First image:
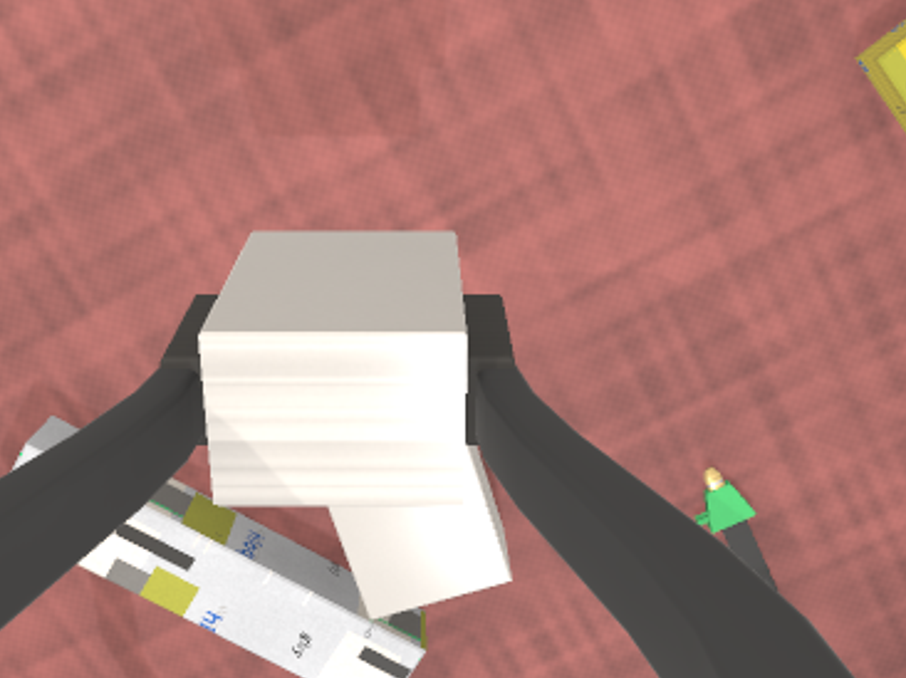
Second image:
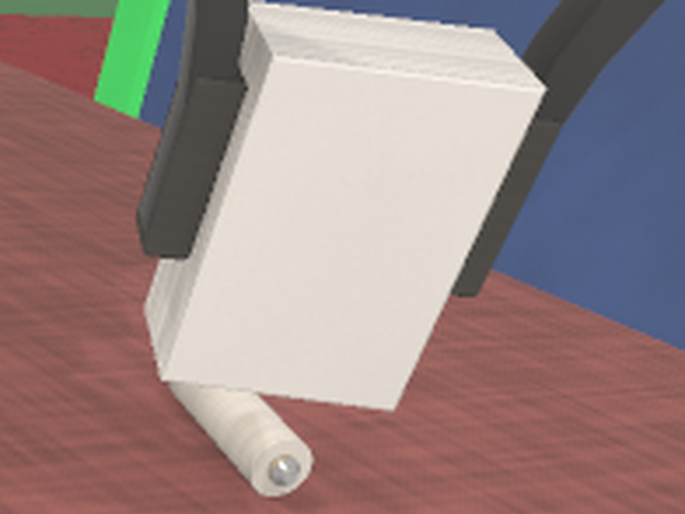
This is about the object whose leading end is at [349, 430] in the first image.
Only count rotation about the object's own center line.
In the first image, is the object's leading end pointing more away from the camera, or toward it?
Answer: away
